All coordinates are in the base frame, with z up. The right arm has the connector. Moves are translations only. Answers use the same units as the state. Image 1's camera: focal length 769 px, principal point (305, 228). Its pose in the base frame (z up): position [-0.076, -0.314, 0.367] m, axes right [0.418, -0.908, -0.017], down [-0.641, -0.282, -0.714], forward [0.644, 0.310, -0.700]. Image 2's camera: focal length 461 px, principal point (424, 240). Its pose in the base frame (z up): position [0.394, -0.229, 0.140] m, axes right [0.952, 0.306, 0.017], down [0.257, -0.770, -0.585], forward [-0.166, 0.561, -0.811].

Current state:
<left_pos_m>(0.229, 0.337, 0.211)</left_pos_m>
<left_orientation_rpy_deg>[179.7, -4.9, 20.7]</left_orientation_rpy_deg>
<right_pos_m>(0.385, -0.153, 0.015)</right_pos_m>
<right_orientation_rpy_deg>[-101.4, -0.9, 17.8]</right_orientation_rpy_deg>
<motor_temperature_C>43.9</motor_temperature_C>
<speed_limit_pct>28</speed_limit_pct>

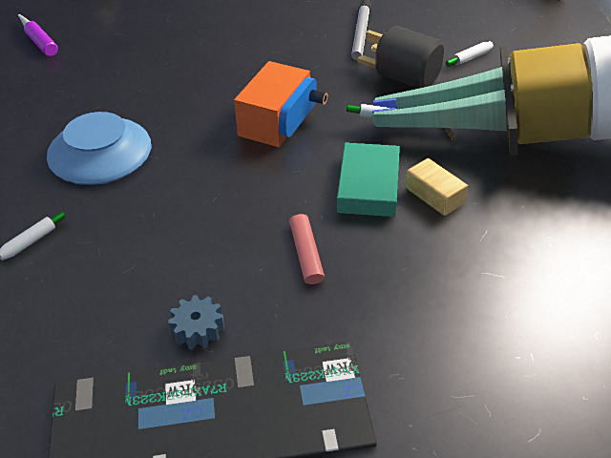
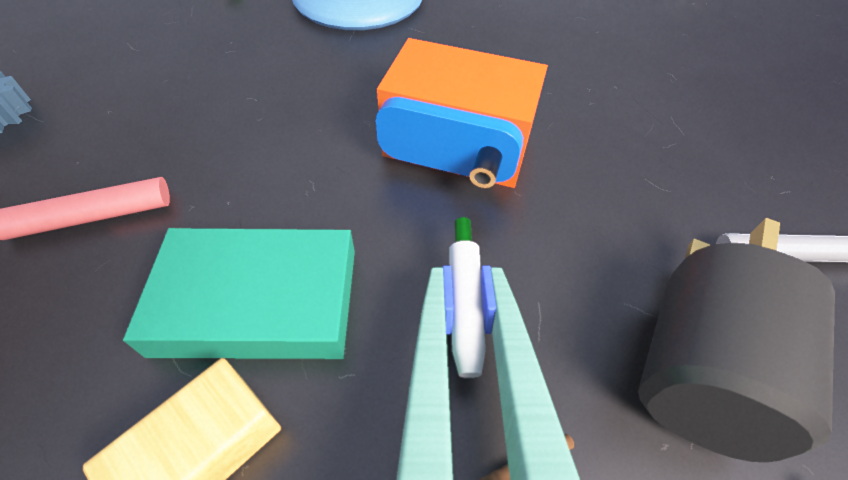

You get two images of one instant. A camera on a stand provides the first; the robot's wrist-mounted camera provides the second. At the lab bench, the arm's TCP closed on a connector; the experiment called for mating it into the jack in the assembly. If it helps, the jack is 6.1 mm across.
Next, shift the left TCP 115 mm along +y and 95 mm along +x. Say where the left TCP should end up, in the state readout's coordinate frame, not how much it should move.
(0.324, 0.452, 0.211)
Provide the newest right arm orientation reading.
[-101.4, -0.9, 17.8]
